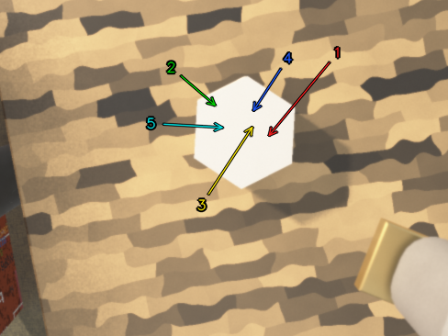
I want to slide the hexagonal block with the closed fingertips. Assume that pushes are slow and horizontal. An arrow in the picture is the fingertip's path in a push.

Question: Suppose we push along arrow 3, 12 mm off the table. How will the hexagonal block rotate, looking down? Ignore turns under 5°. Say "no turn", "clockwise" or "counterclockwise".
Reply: counterclockwise
